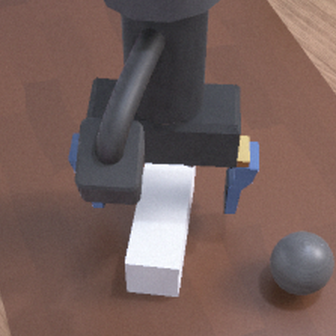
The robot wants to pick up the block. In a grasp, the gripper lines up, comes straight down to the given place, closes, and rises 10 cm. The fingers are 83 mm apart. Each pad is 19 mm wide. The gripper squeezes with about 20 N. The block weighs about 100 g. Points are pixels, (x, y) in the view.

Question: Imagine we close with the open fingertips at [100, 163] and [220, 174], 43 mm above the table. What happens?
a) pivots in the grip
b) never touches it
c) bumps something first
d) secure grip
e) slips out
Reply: b
